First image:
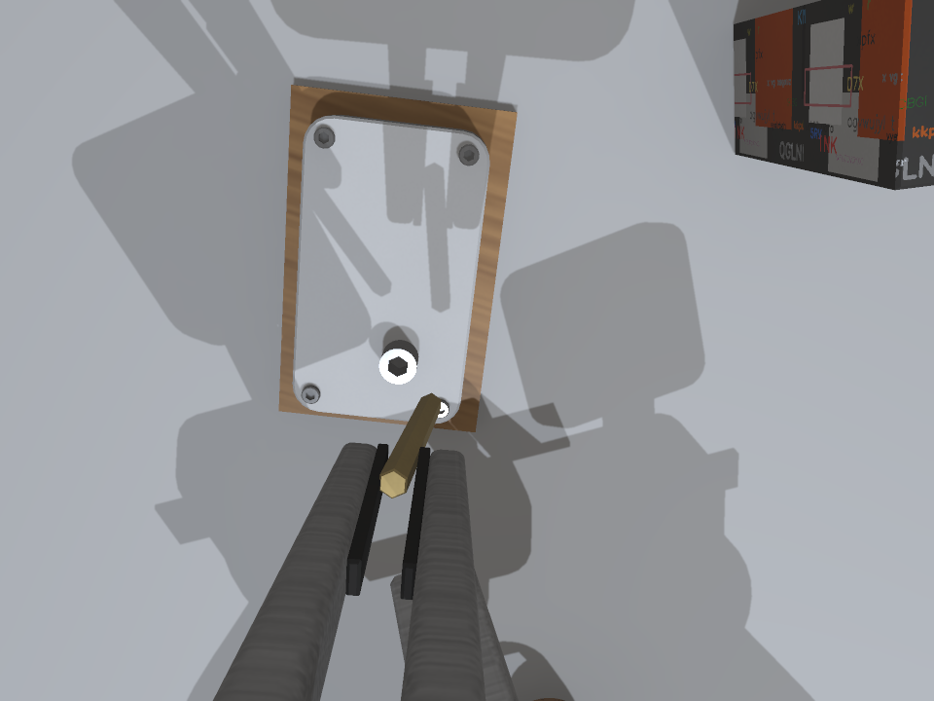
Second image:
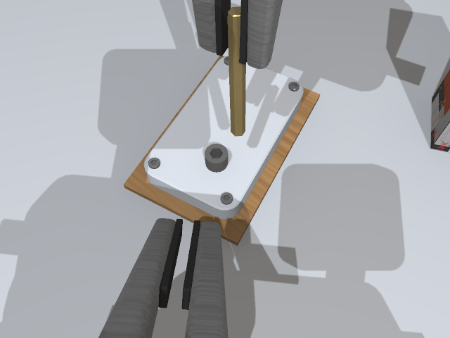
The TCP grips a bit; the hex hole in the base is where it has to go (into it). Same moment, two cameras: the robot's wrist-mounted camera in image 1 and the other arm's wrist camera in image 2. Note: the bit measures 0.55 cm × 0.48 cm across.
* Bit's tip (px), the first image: (430, 403)
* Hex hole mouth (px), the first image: (397, 366)
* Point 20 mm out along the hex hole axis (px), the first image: (390, 395)
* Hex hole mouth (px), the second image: (216, 153)
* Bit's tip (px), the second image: (238, 132)
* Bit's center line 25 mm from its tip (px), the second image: (237, 80)
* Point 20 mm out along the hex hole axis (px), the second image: (215, 125)
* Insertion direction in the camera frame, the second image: [0.01, 0.51, 0.86]
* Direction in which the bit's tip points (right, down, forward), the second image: [0.03, 0.63, 0.78]
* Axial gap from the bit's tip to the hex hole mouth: 22.3 mm
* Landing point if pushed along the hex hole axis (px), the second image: (237, 162)
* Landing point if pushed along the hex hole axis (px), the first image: (435, 370)
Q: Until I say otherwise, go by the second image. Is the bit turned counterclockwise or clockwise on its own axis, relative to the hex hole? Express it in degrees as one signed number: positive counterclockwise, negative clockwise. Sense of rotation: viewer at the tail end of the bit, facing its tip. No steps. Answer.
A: 1.8
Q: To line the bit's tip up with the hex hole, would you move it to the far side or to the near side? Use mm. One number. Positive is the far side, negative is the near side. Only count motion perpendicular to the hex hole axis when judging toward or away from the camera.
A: 4.7
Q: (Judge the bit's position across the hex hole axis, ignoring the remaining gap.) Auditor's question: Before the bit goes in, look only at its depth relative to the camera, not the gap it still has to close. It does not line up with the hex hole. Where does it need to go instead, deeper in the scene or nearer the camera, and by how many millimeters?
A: Deeper in the scene, 4.7 mm
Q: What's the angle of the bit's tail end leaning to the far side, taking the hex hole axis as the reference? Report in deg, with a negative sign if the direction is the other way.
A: 8.1
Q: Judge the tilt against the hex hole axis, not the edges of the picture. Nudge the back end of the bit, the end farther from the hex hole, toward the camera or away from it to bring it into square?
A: Toward the camera
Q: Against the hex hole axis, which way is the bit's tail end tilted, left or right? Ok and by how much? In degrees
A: 1.4° left
